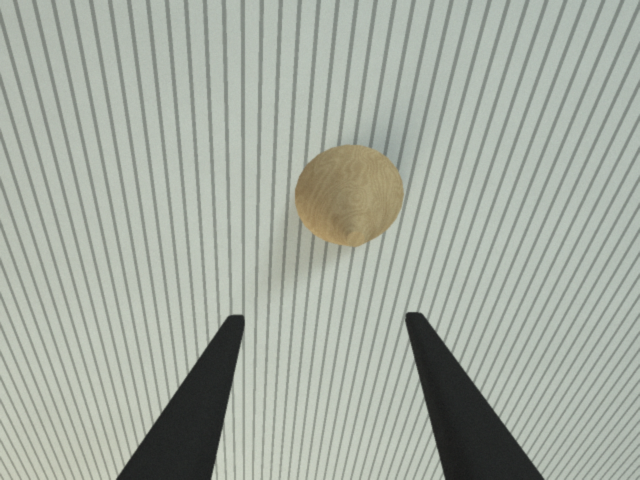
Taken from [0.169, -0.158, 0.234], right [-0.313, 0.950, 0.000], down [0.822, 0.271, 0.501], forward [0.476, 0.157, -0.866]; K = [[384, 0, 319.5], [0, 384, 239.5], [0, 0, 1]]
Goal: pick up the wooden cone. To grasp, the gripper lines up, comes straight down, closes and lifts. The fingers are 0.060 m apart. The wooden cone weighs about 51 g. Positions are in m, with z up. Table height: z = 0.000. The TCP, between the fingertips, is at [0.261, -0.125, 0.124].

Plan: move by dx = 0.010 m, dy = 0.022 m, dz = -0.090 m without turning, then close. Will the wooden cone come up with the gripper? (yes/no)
no
